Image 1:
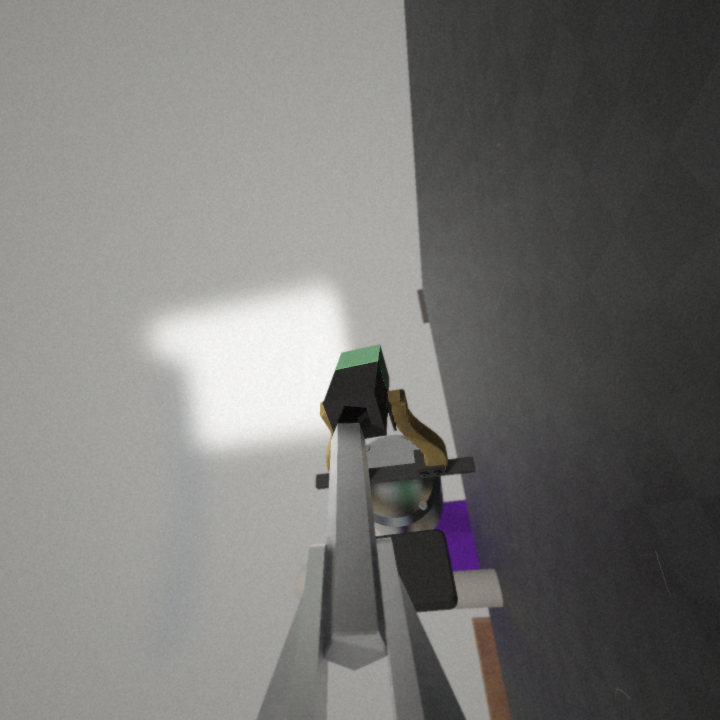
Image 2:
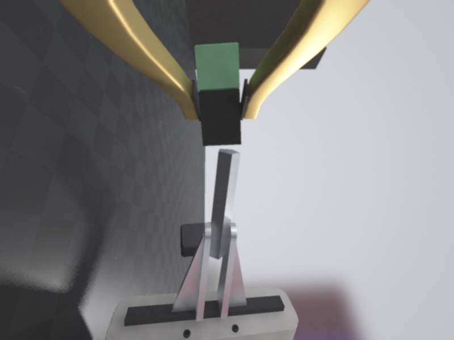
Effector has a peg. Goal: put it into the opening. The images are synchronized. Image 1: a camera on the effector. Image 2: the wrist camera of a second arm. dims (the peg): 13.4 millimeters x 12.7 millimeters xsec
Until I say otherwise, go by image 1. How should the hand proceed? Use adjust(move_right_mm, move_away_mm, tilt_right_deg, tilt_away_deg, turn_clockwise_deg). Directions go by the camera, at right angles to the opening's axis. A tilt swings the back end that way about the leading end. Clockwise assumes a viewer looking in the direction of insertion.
adjust(1.4, -4.4, -8, 5, 0)
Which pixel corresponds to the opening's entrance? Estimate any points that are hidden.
(355, 419)
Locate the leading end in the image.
(348, 435)
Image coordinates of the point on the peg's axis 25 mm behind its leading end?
(349, 480)
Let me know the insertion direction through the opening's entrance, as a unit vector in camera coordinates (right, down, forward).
[0.10, -0.44, 0.89]
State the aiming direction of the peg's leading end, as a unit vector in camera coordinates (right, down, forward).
[-0.06, -0.39, 0.92]
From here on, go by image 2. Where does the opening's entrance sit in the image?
(223, 142)
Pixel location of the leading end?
(228, 151)
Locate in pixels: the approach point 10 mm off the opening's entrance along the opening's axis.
(223, 158)
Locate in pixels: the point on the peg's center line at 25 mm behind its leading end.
(223, 190)
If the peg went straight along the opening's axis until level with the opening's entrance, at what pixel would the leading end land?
(228, 143)
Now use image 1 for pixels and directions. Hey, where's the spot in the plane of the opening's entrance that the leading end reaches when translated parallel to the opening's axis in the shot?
(349, 427)
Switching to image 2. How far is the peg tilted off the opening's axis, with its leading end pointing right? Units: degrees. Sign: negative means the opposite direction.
9
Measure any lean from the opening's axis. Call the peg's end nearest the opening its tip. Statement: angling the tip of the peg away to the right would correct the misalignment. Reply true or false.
false
